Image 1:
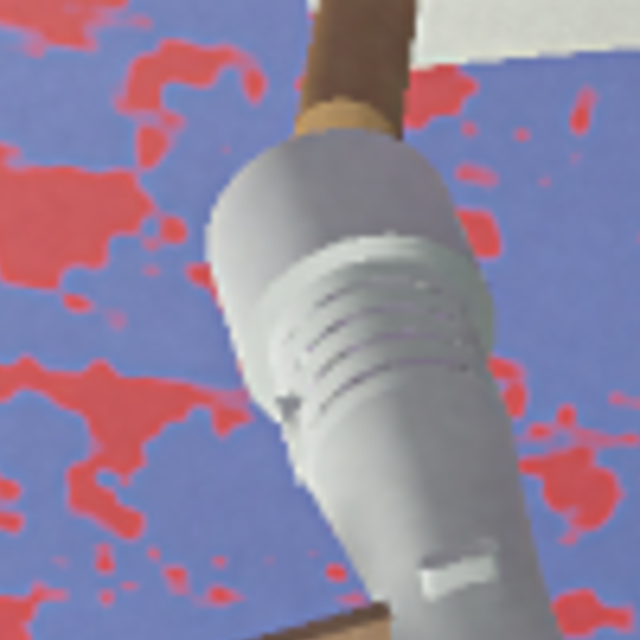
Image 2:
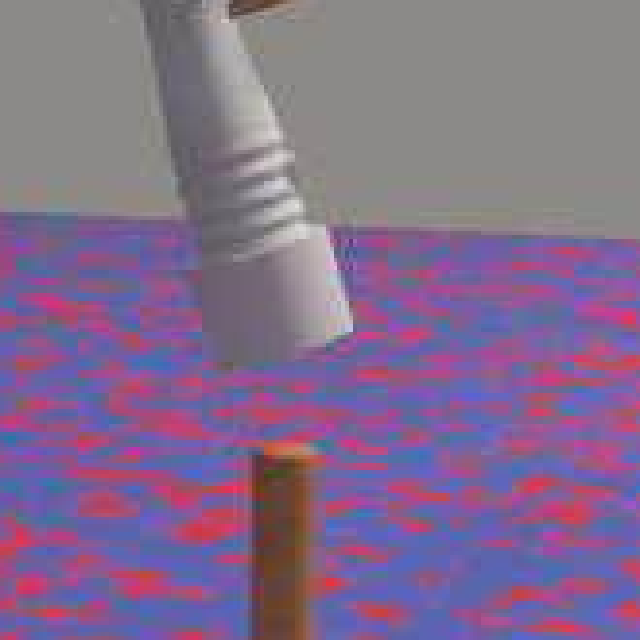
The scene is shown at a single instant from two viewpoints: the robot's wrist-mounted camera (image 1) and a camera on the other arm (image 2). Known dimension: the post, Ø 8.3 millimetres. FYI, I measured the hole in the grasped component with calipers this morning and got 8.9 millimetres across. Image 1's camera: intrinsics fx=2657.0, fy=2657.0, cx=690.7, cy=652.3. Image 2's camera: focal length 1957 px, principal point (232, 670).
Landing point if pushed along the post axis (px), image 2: (282, 452)
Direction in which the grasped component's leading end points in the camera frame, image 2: [0.29, 0.91, 0.29]
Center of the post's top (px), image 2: (285, 449)
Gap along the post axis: 13.3 mm
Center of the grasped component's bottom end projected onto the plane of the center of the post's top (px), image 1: (347, 125)
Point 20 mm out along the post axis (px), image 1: (321, 308)
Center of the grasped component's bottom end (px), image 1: (330, 231)
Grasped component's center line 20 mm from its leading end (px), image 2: (238, 192)
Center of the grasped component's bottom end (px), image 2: (284, 349)
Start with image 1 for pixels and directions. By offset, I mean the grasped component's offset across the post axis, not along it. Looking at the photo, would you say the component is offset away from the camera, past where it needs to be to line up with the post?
No
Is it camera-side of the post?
Yes.
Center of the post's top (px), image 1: (346, 145)
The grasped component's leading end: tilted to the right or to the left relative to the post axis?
Left
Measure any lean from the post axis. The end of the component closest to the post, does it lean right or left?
It leans left.
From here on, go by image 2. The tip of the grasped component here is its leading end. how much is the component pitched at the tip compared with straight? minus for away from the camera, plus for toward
+2°
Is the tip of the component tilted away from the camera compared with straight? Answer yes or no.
no
